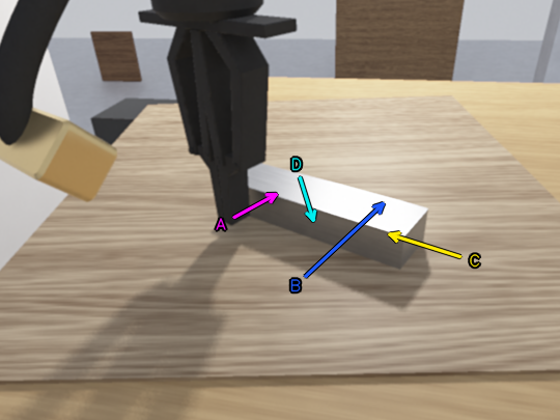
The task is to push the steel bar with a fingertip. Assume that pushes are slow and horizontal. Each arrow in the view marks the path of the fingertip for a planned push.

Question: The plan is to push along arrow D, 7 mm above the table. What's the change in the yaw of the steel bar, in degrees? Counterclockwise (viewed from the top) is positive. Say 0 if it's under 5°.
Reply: 19
